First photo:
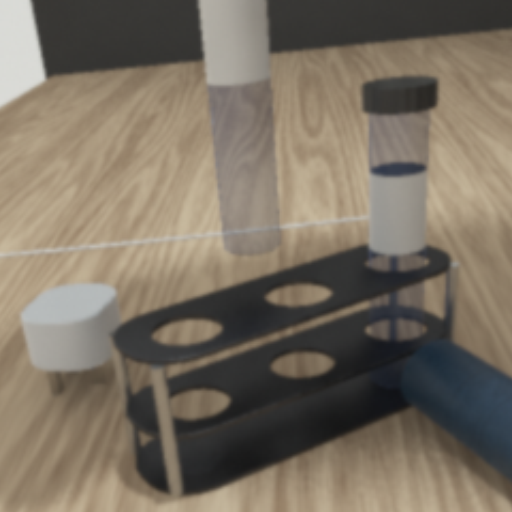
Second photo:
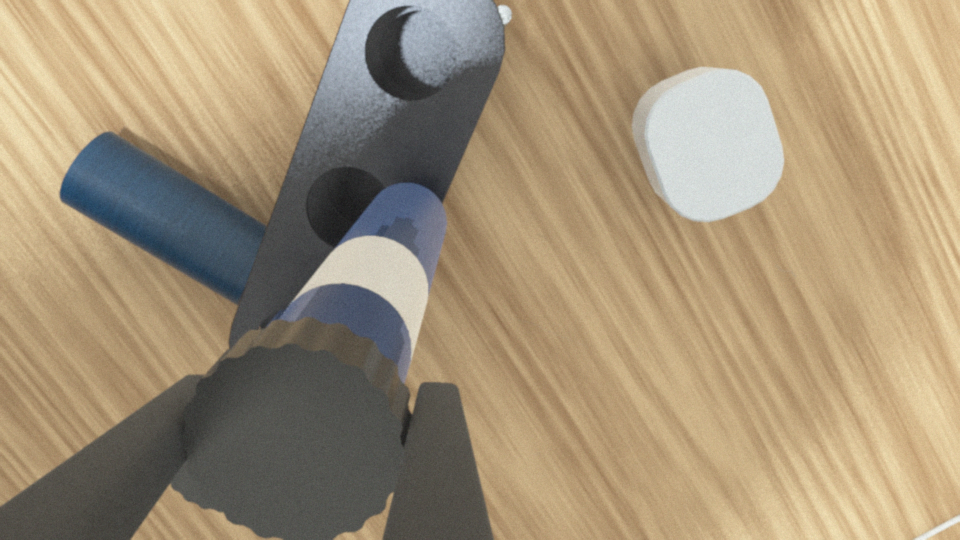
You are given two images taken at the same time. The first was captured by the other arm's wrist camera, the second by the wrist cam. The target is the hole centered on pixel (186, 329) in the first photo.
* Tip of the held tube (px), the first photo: (252, 247)
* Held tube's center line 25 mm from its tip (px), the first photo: (247, 181)
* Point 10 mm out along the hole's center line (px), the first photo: (183, 303)
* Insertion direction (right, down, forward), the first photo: [0.10, 0.85, 0.51]
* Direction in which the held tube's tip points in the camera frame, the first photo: [0.10, 0.85, 0.51]
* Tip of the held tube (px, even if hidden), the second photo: (407, 221)
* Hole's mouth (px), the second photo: (410, 53)
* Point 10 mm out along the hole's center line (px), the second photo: (406, 54)
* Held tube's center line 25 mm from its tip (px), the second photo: (396, 244)
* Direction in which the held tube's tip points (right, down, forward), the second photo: [0.02, -0.29, 0.96]
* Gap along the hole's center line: 15.9 mm
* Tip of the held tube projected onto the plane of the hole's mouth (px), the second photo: (413, 209)
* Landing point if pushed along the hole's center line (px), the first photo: (255, 285)

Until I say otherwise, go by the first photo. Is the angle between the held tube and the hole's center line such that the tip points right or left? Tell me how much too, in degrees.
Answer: 0 degrees

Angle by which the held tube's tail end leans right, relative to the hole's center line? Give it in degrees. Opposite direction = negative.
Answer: 0

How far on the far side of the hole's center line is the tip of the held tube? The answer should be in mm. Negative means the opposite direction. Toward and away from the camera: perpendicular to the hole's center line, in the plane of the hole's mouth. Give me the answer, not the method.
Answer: 35.3

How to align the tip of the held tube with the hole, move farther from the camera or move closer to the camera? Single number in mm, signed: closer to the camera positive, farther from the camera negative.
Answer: 35.3
